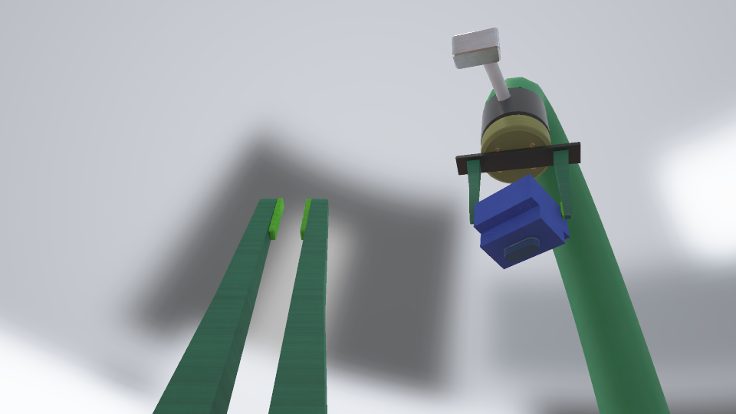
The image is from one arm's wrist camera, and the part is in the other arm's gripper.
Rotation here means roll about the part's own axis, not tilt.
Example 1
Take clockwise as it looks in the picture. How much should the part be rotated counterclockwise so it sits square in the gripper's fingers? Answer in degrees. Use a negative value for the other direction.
-31
